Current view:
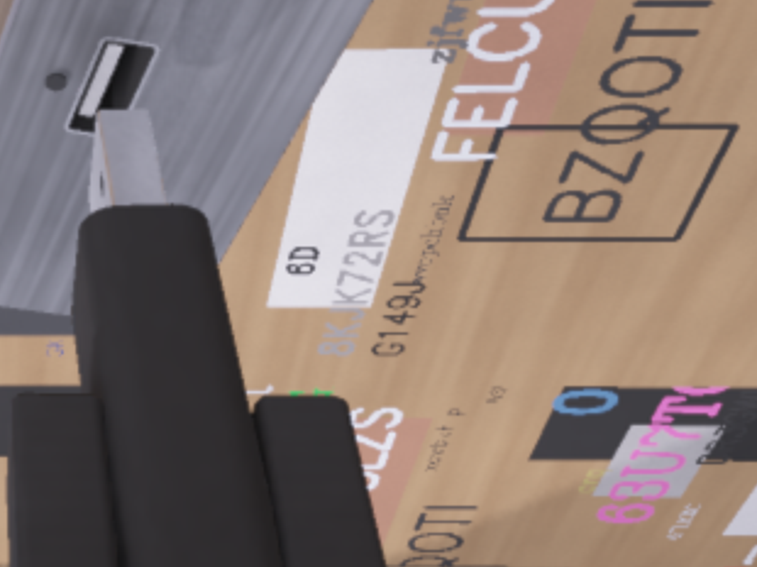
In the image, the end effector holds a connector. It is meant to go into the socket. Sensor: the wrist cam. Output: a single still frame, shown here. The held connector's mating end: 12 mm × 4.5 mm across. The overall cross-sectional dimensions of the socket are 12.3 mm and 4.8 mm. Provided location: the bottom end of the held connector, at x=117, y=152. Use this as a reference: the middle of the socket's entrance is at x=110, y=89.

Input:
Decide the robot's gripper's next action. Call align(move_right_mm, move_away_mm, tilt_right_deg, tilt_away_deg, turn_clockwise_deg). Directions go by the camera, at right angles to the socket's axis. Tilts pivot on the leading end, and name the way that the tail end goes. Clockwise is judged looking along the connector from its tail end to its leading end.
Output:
align(0.1, -1.6, -2, -1, 13)
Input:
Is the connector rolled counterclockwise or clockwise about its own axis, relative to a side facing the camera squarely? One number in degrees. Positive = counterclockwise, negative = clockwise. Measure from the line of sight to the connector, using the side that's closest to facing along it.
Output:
-10
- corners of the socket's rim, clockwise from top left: x=104, y=38, x=157, y=47, x=116, y=136, x=66, y=128
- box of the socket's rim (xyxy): [66, 38, 157, 136]
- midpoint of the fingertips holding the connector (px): x=169, y=443
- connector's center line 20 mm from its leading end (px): x=150, y=348
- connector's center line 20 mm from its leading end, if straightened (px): x=140, y=347
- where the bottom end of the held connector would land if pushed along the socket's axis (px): x=111, y=100
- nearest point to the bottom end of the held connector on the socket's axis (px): x=116, y=141
